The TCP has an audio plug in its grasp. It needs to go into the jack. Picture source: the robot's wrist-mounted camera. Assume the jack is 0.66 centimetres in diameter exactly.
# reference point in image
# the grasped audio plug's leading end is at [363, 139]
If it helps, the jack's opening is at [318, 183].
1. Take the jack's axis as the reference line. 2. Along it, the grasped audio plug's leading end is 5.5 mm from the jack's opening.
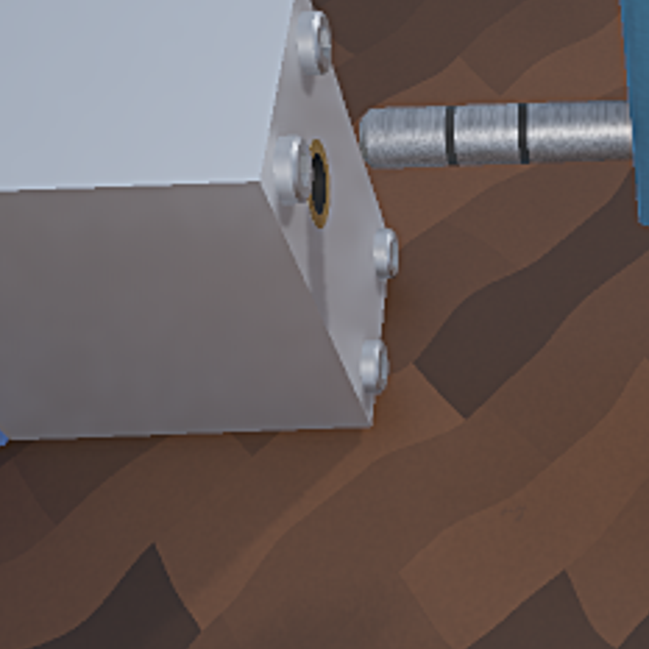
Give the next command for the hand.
Shift the audio plug 0.46 cm toward the bottom of the picture and 0.20 cm to the far side. Then push it straight in.
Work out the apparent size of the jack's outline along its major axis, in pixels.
62
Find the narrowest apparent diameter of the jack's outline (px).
16
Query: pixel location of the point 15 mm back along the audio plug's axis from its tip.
[506, 134]
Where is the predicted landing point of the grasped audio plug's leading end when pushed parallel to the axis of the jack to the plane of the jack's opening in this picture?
[311, 140]
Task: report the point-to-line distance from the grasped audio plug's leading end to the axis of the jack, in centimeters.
0.50
